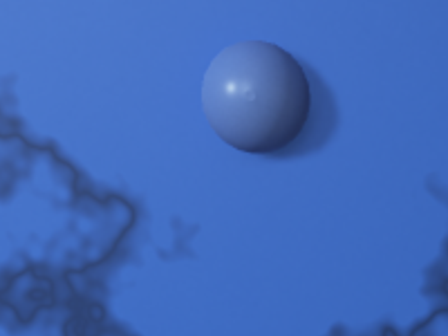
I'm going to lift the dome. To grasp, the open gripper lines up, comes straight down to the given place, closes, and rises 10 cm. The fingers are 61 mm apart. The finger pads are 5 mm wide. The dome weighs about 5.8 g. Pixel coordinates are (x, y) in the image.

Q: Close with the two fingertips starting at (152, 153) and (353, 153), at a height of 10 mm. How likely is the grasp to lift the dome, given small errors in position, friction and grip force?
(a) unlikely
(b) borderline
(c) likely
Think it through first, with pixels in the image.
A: Way in: clear.
Between the pads: nothing. They close 1 mm to the side of it.
Answer: a
